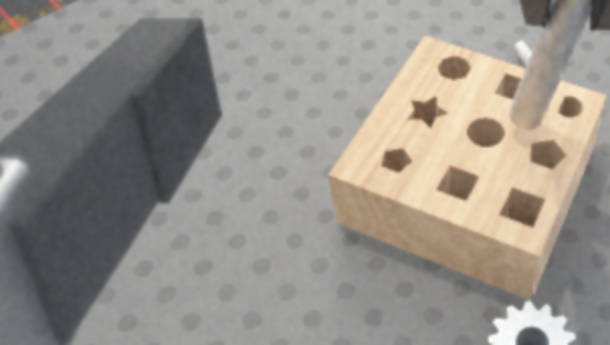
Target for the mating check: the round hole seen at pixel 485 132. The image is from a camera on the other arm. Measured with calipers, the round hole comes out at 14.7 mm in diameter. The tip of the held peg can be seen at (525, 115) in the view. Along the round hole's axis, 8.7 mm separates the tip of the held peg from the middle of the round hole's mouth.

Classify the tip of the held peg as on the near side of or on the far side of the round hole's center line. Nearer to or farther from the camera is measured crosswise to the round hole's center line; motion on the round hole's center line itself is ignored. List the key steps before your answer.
Lower end at (525, 115), round hole at (485, 132)
Gap along the axis ≈ 8.7 mm
Pushed straight in, it lands at (524, 130)
Its miss has a component of 5.7 px to the far side
Scale that way ≈ 2.03 px/mm
Offset = 5.7 / 2.03 = 2.8 mm
Answer: far side
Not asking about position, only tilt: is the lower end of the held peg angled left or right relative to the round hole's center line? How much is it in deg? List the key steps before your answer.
Lower end at (525, 115)
50 mm back along its center line: (565, 21)
If it were straight, that would be at (538, 18)
The difference has a component of 27.1 px right
At about 3.04 px/mm, that's 27.1 / 3.04 = 8.9 mm
Its top leans asin(8.9 / 50) = 10° that way, so its lower end points left
Answer: left, 10 deg
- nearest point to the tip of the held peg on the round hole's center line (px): (486, 117)
